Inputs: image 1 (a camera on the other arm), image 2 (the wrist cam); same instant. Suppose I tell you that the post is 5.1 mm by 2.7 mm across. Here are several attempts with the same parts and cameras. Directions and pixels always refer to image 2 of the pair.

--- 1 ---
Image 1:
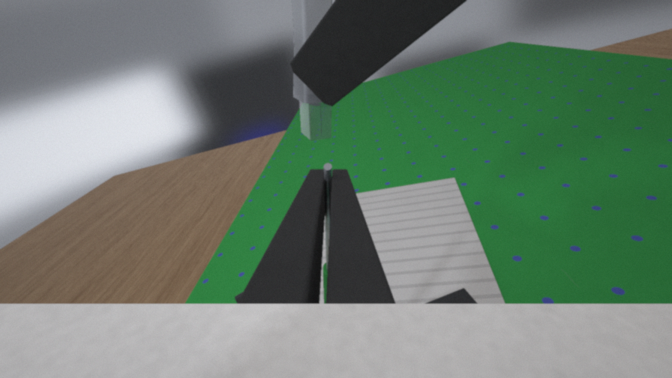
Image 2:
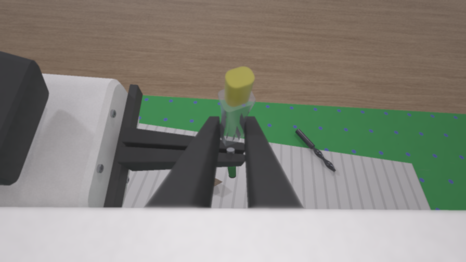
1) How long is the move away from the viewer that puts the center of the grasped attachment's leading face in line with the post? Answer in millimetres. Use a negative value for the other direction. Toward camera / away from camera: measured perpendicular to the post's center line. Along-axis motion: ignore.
-3.5
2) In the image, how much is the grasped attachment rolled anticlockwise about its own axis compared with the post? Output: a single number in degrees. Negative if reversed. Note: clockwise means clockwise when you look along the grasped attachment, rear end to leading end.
23
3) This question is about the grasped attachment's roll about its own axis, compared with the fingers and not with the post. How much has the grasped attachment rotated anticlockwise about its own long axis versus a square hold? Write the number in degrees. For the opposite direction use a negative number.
23
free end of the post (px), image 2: (230, 149)
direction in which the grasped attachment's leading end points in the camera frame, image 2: [-0.07, 0.36, 0.93]
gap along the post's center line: 10.9 mm

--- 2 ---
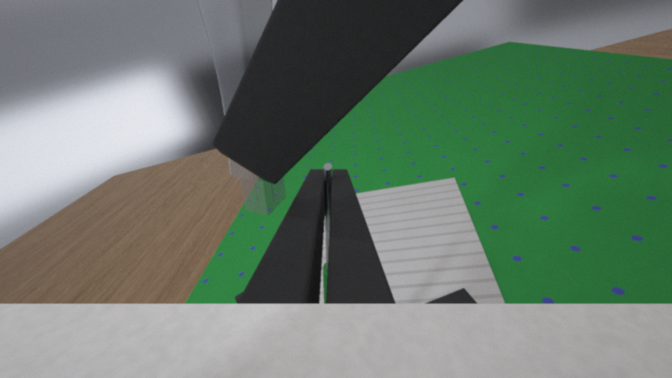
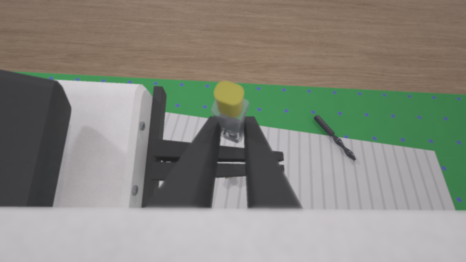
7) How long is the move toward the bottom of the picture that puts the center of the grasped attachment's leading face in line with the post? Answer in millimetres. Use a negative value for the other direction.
15.9
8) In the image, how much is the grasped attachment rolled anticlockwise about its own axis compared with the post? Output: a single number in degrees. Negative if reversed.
-20
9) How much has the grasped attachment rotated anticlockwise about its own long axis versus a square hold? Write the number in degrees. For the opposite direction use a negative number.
-20
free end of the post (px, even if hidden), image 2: (270, 161)
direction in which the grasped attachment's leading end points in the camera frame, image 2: [0.02, 0.24, 0.97]
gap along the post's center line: 0.4 mm

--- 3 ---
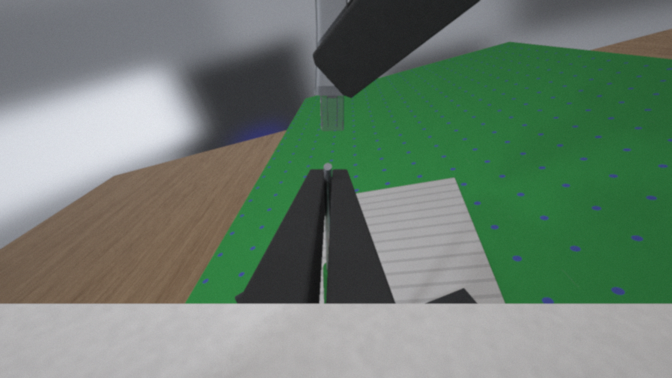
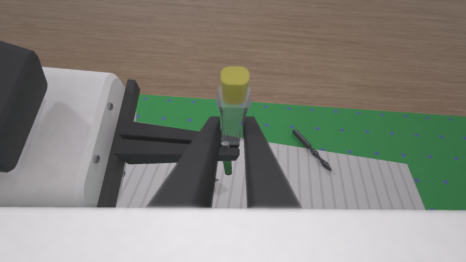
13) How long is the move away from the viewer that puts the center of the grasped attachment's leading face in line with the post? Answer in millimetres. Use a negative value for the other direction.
2.0
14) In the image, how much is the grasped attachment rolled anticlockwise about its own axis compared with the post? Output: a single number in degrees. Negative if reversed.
0
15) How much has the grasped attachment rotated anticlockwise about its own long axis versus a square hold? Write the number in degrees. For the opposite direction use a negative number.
0
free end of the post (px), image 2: (225, 143)
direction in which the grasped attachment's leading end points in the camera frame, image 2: [-0.02, 0.37, 0.93]
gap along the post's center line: 12.1 mm

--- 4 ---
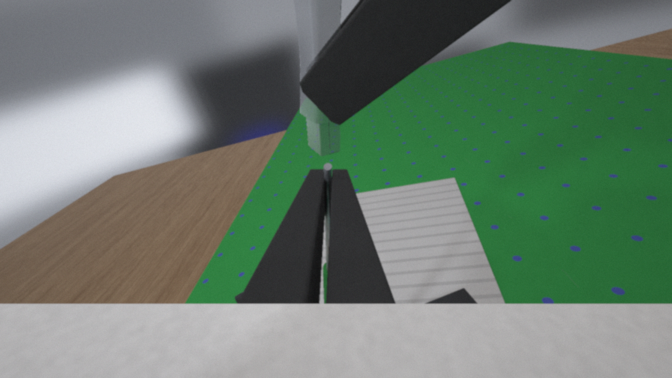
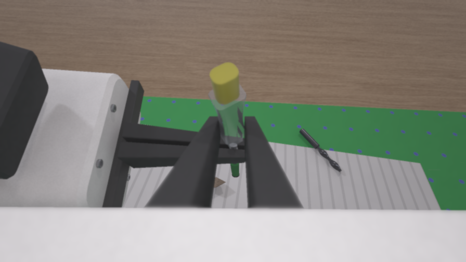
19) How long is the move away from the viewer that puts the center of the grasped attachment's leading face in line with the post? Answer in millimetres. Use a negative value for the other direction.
-1.1
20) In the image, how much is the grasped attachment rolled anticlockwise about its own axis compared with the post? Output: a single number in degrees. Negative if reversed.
30
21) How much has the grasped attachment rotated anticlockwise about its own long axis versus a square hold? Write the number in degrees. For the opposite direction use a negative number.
30
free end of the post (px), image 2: (233, 144)
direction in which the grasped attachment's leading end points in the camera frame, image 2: [0.05, 0.39, 0.92]
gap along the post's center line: 6.2 mm

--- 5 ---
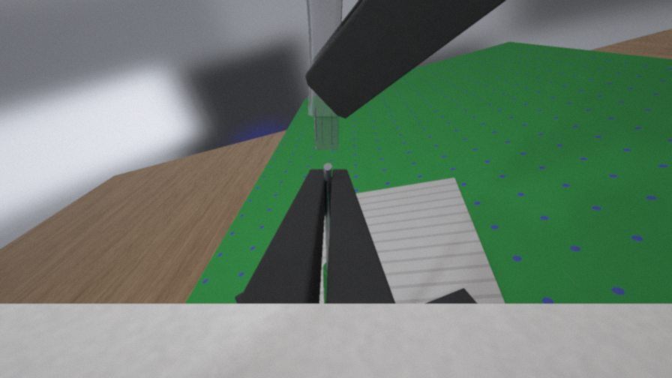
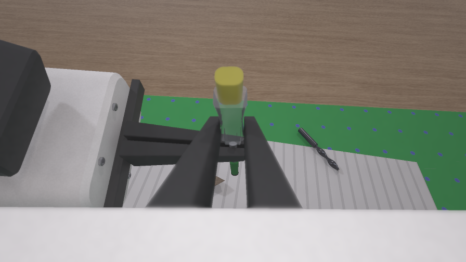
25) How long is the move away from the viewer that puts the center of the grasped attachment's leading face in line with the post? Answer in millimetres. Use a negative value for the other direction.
0.0
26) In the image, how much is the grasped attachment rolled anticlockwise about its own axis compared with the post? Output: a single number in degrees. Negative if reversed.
0
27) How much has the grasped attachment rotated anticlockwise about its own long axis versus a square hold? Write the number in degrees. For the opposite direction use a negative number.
0
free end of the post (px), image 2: (233, 143)
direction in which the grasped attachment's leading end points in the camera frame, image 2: [0.02, 0.37, 0.93]
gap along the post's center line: 7.9 mm

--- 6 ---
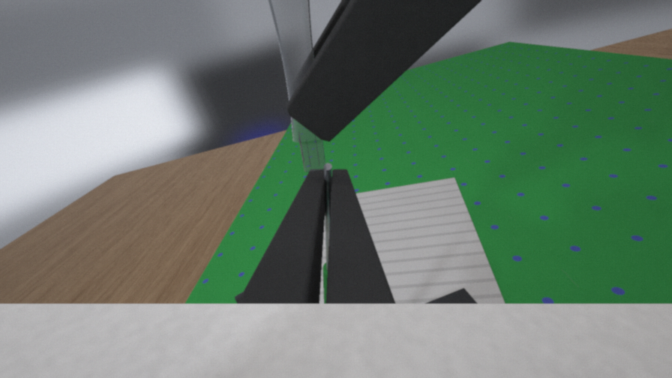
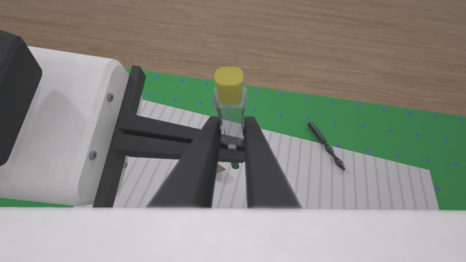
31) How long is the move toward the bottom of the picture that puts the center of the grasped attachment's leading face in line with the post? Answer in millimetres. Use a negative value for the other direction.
4.2
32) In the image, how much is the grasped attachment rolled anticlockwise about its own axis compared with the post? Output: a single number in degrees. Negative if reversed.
6
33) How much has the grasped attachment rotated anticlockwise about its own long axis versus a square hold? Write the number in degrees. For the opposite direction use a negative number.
0
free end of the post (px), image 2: (232, 146)
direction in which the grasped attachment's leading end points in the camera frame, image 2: [0.02, 0.37, 0.93]
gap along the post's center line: 0.5 mm
